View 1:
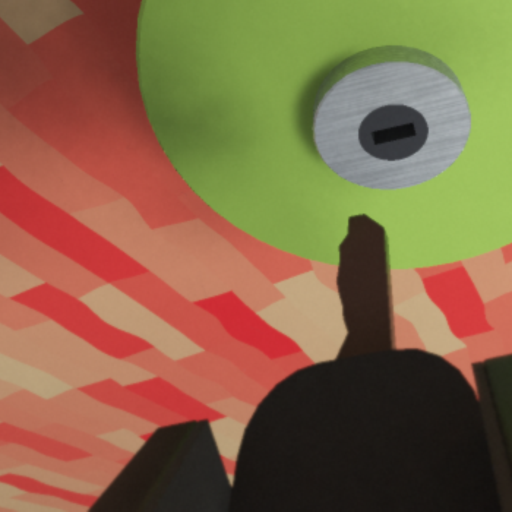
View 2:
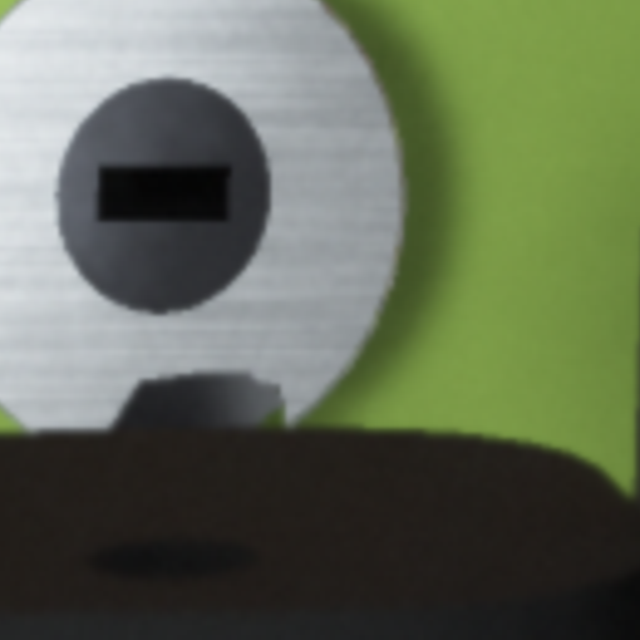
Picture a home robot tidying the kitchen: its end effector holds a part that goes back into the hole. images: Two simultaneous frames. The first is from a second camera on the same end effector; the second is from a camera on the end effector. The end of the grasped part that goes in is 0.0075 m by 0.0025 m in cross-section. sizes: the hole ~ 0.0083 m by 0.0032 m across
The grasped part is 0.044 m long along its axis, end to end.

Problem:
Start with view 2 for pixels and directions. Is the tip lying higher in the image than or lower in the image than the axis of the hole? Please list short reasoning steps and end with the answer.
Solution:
Tip at (225, 402), hole at (163, 192)
Gap along the axis ≈ 26.5 mm
Pushed straight in, it lands at (256, 319)
Its miss has a component of 127.2 px toward the bottom of the picture
Scale that way ≈ 18.11 px/mm
Offset = 127.2 / 18.11 = 7.0 mm
=> Lower
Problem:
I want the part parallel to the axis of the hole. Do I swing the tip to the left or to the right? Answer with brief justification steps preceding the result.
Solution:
Tip at (225, 402)
30 mm back along its center line: (190, 556)
If it were straight, that would be at (150, 607)
The difference has a component of 38.4 px to the right
At about 35.95 px/mm, that's 38.4 / 35.95 = 1.1 mm
Its back end leans asin(1.1 / 30) = 2° that way, so its tip points to the left
=> Right
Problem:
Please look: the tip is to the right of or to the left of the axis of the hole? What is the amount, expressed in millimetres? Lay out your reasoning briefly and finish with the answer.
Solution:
Tip at (225, 402), hole at (163, 192)
Gap along the axis ≈ 26.5 mm
Pushed straight in, it lands at (256, 319)
Its miss has a component of 96.2 px to the right
Scale that way ≈ 16.26 px/mm
Offset = 96.2 / 16.26 = 5.9 mm
=> Right, 5.9 mm
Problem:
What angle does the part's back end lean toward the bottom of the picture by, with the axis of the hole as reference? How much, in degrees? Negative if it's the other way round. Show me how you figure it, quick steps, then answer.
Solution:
Tip at (225, 402)
30 mm back along its center line: (190, 556)
If it were straight, that would be at (150, 607)
The difference has a component of 50.7 px toward the top of the picture
At about 42.72 px/mm, that's 50.7 / 42.72 = 1.2 mm
Its back end leans asin(1.2 / 30) = 2° that way, so its tip points toward the bottom of the picture
=> -2
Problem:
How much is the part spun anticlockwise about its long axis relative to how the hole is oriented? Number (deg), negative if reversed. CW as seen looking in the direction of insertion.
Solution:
0
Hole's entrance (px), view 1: (393, 133)
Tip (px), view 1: (358, 220)
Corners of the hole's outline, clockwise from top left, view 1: (370, 132), (413, 122), (416, 135), (374, 144)
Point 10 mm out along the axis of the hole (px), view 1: (398, 168)
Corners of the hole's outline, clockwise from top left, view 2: (98, 164), (230, 164), (229, 221), (95, 221)
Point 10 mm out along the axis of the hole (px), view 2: (144, 204)
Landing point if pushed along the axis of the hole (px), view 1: (353, 111)
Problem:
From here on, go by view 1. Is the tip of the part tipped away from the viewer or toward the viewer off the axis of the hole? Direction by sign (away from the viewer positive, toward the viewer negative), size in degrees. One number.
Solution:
-3
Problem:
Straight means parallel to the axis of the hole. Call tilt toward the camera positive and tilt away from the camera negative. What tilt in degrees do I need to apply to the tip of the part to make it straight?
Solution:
-3°
